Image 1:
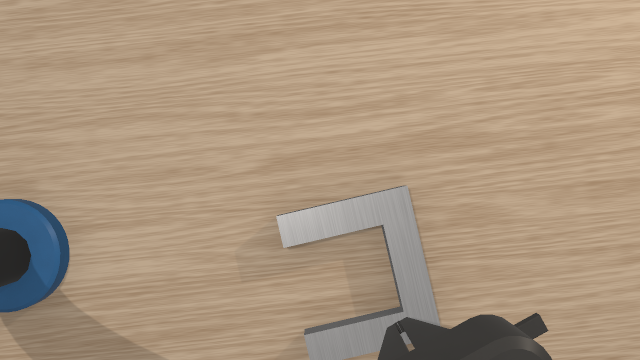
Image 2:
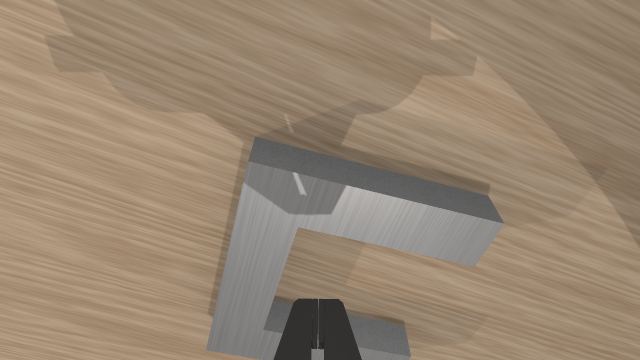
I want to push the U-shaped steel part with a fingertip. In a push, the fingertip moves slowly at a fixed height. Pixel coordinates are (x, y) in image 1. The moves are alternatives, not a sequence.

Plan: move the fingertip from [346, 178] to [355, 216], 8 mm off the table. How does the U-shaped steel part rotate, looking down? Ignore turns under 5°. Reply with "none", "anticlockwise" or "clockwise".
none

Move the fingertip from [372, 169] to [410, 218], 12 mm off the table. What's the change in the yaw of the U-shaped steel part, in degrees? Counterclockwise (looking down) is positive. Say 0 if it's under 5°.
-14

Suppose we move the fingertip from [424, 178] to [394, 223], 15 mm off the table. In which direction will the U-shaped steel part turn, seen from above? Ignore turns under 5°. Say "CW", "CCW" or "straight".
CCW

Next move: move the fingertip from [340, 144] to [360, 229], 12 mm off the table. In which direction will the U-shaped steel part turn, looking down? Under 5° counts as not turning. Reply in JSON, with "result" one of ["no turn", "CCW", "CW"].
{"result": "no turn"}

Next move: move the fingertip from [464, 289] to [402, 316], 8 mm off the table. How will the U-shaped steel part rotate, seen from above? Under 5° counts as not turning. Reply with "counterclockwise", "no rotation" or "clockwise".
clockwise

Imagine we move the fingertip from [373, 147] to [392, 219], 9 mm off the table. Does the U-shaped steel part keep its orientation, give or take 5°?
No.
